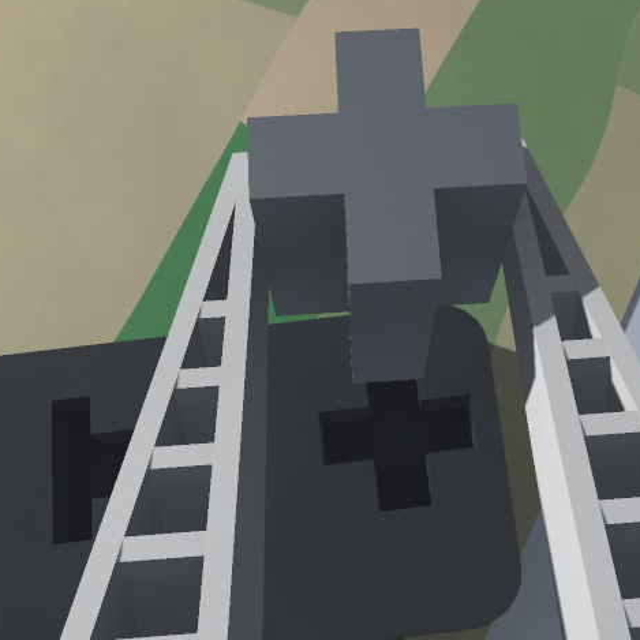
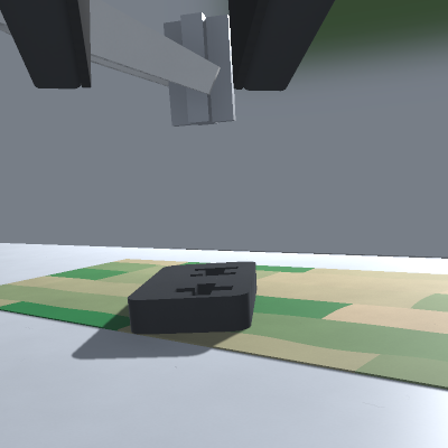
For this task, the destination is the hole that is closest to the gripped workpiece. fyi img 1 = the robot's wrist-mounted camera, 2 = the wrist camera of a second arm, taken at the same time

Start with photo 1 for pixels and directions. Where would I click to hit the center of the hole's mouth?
(397, 429)
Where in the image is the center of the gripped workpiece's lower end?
(380, 276)
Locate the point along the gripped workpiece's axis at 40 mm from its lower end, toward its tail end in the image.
(385, 165)
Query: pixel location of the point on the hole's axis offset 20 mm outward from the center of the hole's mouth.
(395, 408)
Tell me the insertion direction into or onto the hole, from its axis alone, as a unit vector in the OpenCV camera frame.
[0.01, 0.39, 0.92]
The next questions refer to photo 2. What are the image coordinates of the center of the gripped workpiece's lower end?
(204, 123)
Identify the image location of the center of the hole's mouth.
(203, 289)
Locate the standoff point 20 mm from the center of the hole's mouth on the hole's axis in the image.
(200, 251)
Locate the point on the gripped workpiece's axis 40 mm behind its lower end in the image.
(197, 31)
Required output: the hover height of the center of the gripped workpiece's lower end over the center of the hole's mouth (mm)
82 mm
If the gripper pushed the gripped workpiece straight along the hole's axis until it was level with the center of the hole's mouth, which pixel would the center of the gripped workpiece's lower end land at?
(214, 288)
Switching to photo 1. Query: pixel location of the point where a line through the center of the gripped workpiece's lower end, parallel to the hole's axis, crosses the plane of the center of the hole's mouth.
(391, 399)
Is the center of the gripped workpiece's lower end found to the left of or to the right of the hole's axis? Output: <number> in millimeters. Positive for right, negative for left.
-1
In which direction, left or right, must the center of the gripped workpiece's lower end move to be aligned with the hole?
right
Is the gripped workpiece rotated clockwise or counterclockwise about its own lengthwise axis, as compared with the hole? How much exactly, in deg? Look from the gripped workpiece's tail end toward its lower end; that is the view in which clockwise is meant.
clockwise, 2.5°
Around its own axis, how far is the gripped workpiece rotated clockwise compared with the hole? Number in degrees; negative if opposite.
2.5
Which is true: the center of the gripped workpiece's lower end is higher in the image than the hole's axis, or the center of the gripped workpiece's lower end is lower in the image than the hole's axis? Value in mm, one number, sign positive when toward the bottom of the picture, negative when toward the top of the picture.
-6
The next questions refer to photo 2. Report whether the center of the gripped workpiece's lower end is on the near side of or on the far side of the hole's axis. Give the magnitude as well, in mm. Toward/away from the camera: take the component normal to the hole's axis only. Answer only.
0 mm
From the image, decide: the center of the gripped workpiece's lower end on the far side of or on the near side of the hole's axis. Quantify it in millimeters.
0 mm
